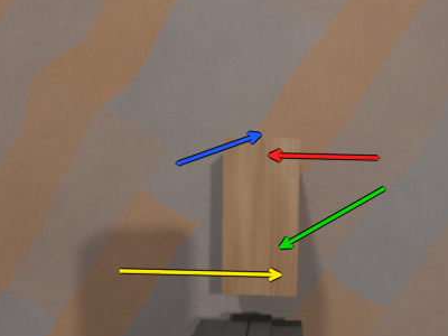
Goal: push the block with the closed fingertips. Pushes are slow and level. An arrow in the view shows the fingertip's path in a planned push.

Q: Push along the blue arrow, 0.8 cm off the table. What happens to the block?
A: It slides, and turns clockwise by about 45° (seen from above).

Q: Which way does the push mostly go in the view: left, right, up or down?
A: right
